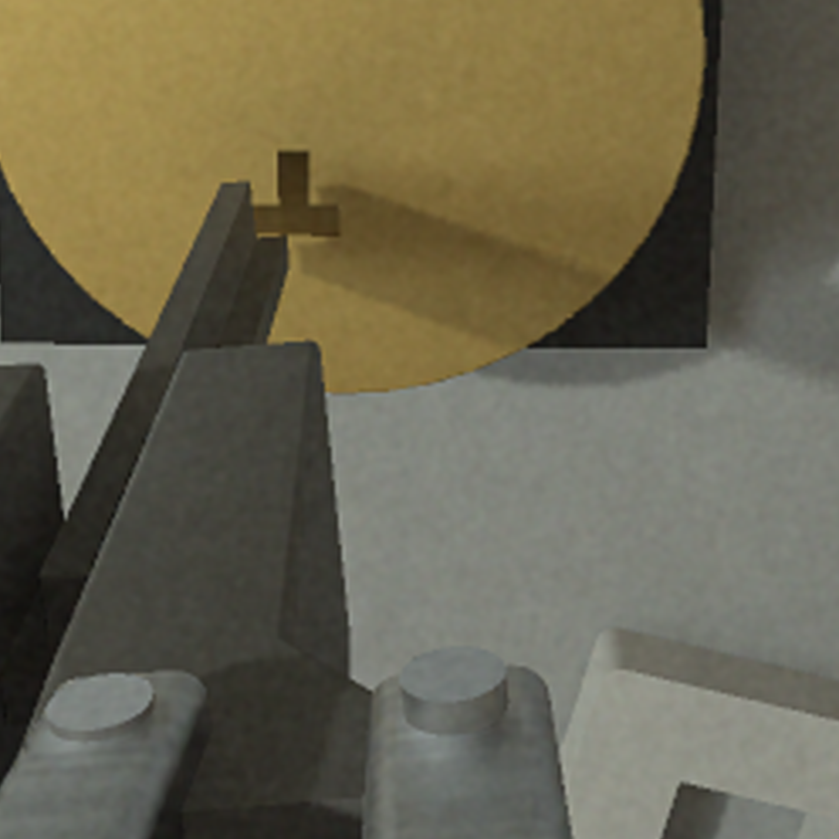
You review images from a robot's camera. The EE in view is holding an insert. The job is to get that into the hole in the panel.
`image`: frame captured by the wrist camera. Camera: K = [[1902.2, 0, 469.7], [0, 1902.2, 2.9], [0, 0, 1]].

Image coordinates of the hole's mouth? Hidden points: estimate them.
(294, 193)
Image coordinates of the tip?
(240, 224)
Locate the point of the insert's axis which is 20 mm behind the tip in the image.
(216, 285)
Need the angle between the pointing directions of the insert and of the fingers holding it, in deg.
0.5
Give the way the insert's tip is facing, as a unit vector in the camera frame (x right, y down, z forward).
[0.00, -0.18, 0.98]
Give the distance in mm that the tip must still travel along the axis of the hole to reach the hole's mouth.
10 mm
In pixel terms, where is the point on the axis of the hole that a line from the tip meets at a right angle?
(285, 226)
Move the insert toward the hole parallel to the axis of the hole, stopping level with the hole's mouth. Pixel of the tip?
(251, 191)
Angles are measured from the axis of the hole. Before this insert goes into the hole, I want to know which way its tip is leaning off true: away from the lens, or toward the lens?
Away from the lens
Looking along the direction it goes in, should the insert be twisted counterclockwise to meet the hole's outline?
No.
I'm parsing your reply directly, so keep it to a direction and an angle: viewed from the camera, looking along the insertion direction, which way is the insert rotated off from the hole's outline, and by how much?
counterclockwise 5.5°
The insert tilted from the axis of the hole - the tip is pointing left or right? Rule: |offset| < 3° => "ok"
ok
